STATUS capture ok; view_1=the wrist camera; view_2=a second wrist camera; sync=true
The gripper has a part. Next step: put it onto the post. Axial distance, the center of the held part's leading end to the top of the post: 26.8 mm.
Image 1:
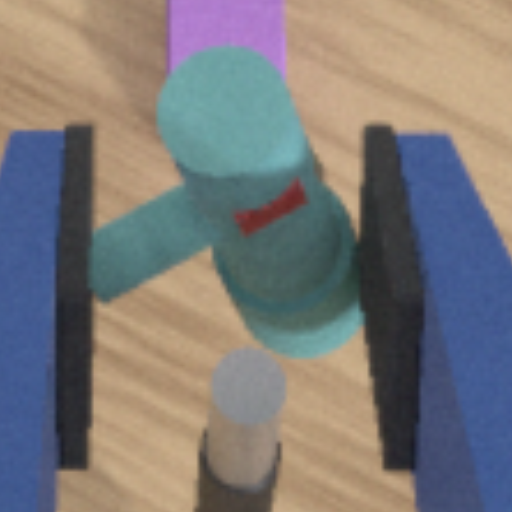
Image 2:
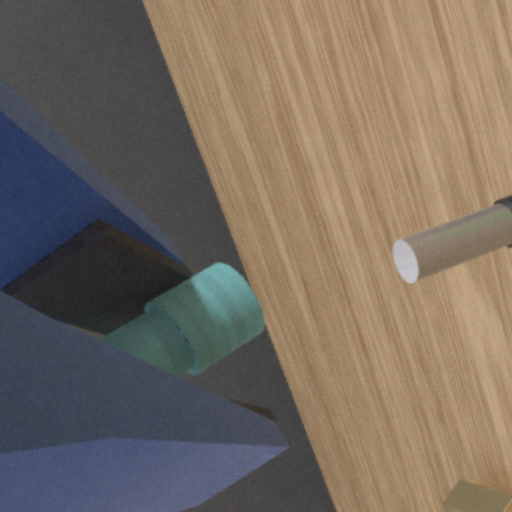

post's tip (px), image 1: (248, 385)
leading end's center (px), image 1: (303, 289)
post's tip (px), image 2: (405, 261)
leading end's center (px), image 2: (239, 298)
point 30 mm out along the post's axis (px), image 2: (230, 327)
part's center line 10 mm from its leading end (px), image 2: (181, 333)
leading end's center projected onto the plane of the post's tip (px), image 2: (395, 241)
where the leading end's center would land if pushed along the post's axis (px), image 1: (285, 391)

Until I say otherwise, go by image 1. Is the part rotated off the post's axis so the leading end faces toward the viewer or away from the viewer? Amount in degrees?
3.3° away

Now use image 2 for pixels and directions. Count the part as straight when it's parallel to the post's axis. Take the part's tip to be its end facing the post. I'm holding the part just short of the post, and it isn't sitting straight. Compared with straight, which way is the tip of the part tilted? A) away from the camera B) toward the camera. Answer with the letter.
A

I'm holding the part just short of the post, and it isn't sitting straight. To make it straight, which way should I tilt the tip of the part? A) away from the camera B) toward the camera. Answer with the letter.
B
